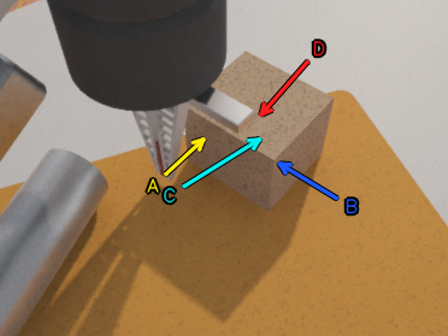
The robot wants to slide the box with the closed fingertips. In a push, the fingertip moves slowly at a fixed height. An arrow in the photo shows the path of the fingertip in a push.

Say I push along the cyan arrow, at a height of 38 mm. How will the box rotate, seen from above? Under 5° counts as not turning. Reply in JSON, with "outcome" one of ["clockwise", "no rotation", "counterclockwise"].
{"outcome": "counterclockwise"}

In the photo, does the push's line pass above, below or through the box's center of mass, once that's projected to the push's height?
Below it

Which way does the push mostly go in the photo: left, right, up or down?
right
